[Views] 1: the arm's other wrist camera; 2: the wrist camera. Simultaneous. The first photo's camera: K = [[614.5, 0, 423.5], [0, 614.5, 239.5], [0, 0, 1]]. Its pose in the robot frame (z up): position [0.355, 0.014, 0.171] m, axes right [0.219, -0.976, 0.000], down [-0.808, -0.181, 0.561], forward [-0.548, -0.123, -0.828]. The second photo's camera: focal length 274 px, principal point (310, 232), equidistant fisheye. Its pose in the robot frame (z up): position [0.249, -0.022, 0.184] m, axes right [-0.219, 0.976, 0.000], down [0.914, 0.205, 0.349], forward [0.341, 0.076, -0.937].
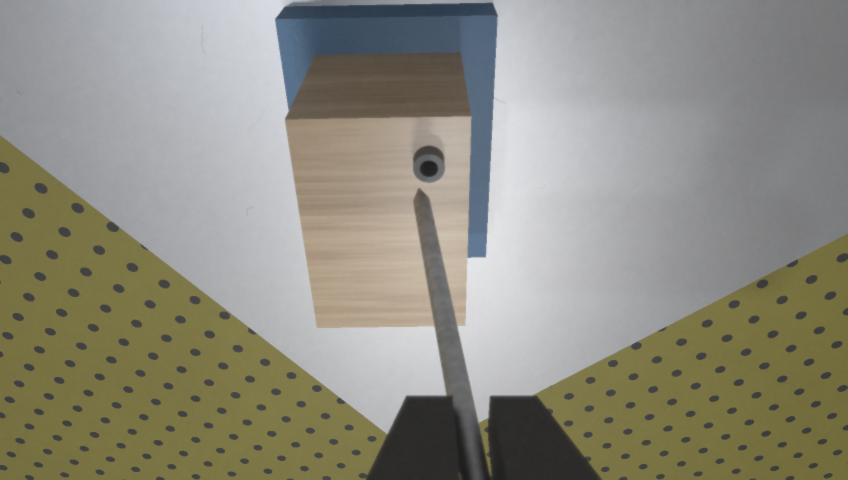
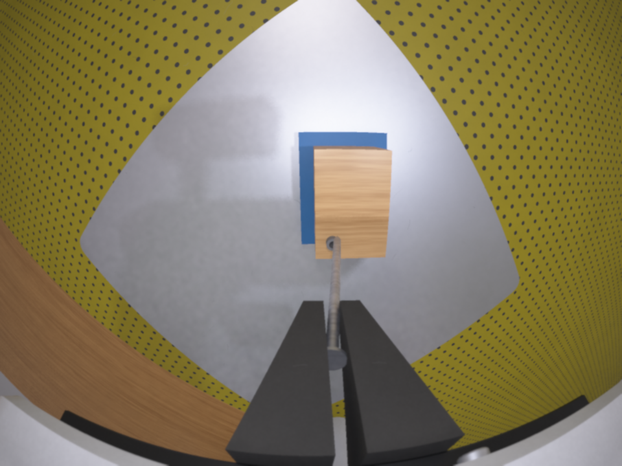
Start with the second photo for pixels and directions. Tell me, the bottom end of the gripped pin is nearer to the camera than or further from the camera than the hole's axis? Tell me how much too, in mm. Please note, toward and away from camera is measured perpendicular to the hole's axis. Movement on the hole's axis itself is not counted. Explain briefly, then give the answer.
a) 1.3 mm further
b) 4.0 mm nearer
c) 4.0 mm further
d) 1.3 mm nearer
The second photo: tip at (337, 236), hole at (332, 244)
The first photo: tip at (419, 189), hole at (428, 168)
Let g be the gap along the axis, d the offset away from the second photo's camera, and s the offset to the right in the second photo
s ≈ 3.0 mm
In the second photo it looks -3.7 mm out along the axis: 0.4 g + 0.92 d - 0.03 s = -3.7
In the first photo it looks 4.2 mm out along the axis: 0.46 g - 0.87 d + 0.19 s = 4.2
Solving: g = 0.3 mm, d = -4.0 mm
Final answer: b
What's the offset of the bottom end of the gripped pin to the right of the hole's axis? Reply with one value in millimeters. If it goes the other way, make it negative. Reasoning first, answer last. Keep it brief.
Tip at (337, 236), hole at (332, 244)
Gap along the axis ≈ 0.2 mm
Pushed straight in, it lands at (337, 236)
Its miss has a component of 6.1 px to the right
Scale that way ≈ 2.02 px/mm
Offset = 6.1 / 2.02 = 3.0 mm
Final answer: 3.0
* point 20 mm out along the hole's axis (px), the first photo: (429, 221)
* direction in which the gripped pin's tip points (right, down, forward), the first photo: [-0.10, -0.56, 0.82]
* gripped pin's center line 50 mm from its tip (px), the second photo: (335, 291)
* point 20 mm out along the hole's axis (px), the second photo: (336, 262)
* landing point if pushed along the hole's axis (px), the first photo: (419, 188)
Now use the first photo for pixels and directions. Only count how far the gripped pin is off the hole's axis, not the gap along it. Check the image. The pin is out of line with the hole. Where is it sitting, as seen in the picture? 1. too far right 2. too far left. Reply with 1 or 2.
2
